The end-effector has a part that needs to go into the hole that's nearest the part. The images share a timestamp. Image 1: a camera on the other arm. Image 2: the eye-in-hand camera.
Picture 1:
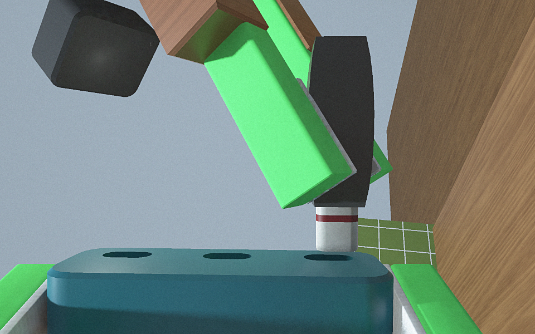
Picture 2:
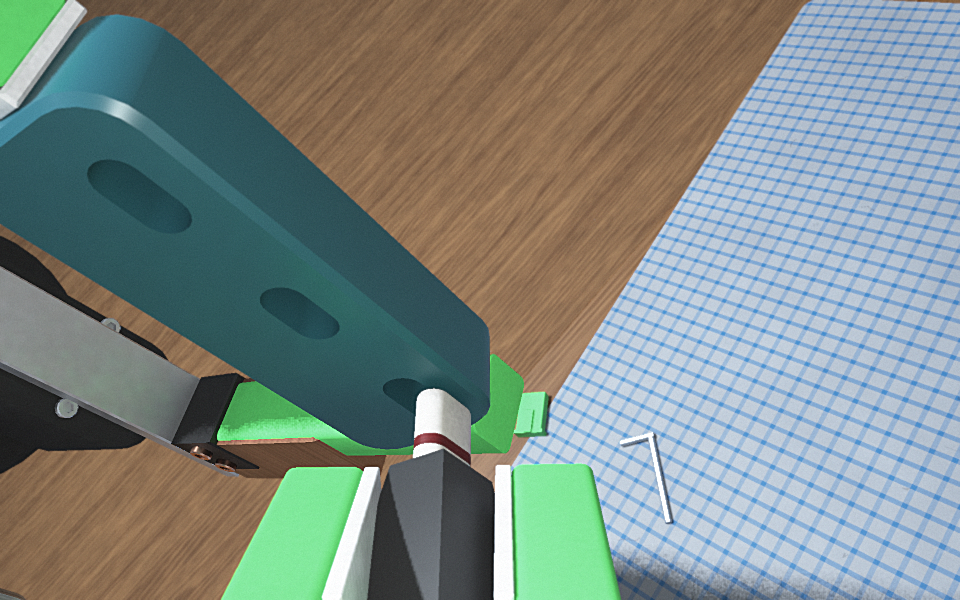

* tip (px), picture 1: [336, 249]
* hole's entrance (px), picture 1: [328, 257]
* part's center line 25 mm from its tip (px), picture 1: [337, 159]
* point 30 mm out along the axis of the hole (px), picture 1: [329, 145]
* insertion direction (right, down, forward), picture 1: [-0.01, 1.00, 0.03]
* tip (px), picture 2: [444, 405]
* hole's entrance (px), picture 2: [415, 398]
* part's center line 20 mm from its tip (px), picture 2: [440, 520]
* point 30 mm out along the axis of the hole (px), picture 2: [404, 579]
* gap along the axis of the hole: 1.3 mm
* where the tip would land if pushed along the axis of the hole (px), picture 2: [444, 398]
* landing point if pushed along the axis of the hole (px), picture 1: [336, 254]
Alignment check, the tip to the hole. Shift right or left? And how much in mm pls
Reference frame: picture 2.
4.9 mm left
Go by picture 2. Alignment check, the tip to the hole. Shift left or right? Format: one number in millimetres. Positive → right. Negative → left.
-4.9
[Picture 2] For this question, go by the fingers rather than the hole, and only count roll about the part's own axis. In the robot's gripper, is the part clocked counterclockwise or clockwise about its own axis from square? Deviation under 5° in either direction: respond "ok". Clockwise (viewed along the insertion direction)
counterclockwise
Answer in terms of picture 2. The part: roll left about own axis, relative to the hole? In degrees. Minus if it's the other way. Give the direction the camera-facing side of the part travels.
0
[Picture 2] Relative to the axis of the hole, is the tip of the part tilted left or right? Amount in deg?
0°
